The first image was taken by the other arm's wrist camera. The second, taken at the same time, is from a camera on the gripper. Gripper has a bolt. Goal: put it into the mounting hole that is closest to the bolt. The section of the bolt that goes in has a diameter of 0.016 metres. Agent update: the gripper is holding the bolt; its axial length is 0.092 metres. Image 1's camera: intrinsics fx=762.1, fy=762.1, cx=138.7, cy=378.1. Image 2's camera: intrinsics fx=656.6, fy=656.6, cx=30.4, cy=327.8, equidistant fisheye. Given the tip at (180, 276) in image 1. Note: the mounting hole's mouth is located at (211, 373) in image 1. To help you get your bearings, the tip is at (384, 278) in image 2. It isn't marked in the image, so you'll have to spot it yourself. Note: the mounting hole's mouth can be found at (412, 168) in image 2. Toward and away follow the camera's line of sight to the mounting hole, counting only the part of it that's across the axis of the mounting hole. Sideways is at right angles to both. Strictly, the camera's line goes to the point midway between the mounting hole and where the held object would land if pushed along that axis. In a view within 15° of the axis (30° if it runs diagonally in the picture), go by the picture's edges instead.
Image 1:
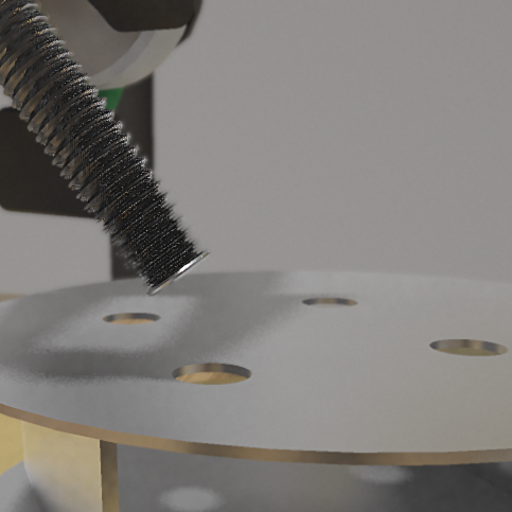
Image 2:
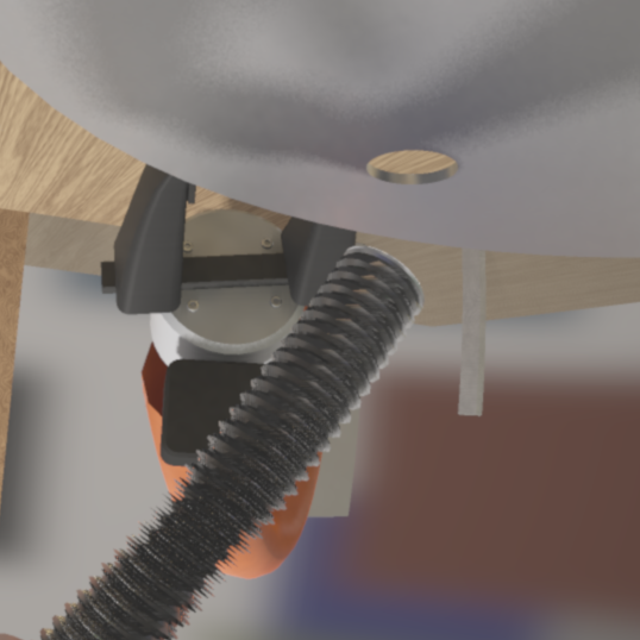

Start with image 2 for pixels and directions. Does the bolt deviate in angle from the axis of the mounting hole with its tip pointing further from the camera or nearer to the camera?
further
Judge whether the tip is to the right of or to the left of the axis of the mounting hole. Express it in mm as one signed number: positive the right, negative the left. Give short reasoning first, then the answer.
Tip at (384, 278), mounting hole at (412, 168)
Gap along the axis ≈ 19.7 mm
Pushed straight in, it lands at (382, 161)
Its miss has a component of 29.4 px to the left
Scale that way ≈ 5.7 px/mm
Offset = 29.4 / 5.7 = 5.2 mm
Final answer: -5.2
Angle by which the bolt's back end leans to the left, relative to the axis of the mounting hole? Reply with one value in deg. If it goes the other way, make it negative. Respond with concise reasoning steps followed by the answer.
Tip at (384, 278)
50 mm back along its center line: (195, 536)
If it were straight, that would be at (355, 593)
The difference has a component of 152.4 px to the left
At about 6.43 px/mm, that's 152.4 / 6.43 = 23.7 mm
Its back end leans asin(23.7 / 50) = 28° that way, so its tip points to the right
Final answer: 28
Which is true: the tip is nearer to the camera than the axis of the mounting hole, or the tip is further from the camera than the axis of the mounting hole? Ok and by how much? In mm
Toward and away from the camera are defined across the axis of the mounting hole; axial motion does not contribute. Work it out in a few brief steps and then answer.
Image 2: tip at (384, 278), mounting hole at (412, 168)
Image 1: tip at (180, 276), mounting hole at (211, 373)
Let g be the gap along the axis, d the offset away from image 2's camera, and s the offset to the right in image 2
s ≈ -5.2 mm
In image 2 it looks 17.2 mm out along the axis: 0.94 g + 0.35 d + 0.01 s = 17.2
In image 1 it looks 19.2 mm out along the axis: 0.96 g - 0.24 d + 0.12 s = 19.2
Solving: g = 19.7 mm, d = -3.7 mm
Final answer: nearer, 3.7 mm
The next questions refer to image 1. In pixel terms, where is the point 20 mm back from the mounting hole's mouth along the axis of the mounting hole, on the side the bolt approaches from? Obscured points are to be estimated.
(211, 275)
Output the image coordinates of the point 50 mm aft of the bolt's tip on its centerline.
(31, 62)
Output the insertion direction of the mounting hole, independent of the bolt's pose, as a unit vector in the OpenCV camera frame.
[0.02, 0.96, 0.27]
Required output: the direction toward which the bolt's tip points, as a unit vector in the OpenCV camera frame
[0.58, 0.81, 0.10]
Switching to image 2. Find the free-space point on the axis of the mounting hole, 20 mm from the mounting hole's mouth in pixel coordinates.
(415, 284)
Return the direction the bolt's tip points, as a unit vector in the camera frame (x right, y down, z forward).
[0.65, -0.75, 0.09]
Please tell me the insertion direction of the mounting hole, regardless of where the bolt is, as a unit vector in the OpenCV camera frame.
[0.10, -0.99, 0.09]
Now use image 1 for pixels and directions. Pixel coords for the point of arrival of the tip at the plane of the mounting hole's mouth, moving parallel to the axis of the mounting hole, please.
(181, 372)
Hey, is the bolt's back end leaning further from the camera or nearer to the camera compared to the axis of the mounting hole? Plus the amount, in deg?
further, 6°
